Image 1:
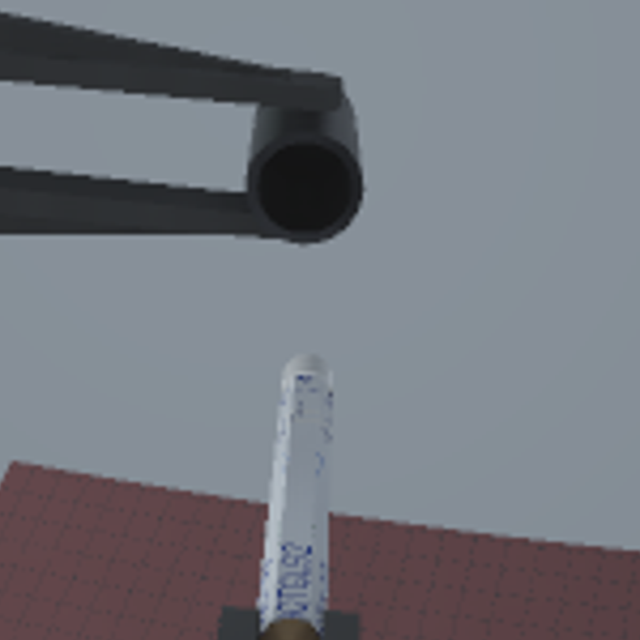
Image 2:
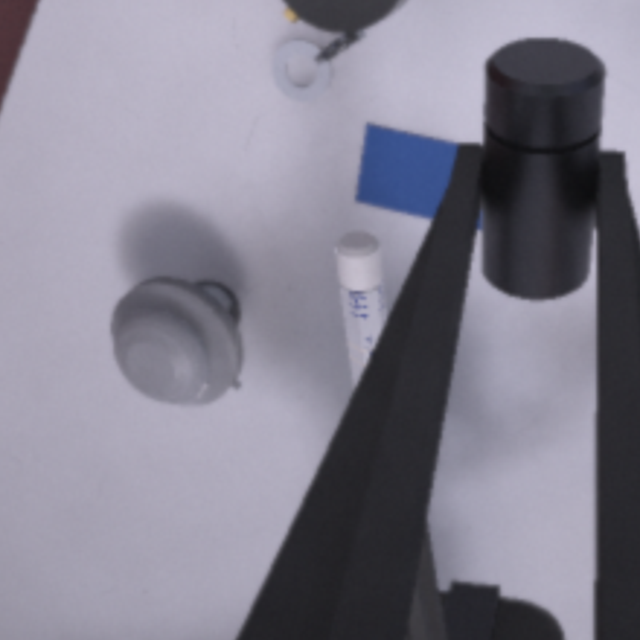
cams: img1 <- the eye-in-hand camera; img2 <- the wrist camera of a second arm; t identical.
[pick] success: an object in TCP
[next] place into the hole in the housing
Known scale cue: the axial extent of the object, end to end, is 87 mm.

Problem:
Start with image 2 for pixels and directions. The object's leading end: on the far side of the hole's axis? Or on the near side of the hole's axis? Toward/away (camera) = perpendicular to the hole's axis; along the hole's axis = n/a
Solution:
Far side
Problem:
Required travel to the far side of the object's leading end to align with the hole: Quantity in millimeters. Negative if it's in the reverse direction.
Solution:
-7.0
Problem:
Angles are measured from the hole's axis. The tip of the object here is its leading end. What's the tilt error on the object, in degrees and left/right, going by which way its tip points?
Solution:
3° left
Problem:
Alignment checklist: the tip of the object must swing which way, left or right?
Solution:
right
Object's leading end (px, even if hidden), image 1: (308, 374)
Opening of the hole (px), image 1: (304, 188)
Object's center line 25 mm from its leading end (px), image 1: (303, 443)
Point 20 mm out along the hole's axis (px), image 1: (304, 235)
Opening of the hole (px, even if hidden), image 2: (535, 266)
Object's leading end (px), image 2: (356, 240)
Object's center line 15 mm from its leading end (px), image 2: (364, 310)
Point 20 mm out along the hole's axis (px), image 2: (531, 356)
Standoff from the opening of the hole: 0.3 mm
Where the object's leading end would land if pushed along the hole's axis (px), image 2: (356, 238)
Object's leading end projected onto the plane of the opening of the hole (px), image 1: (308, 373)
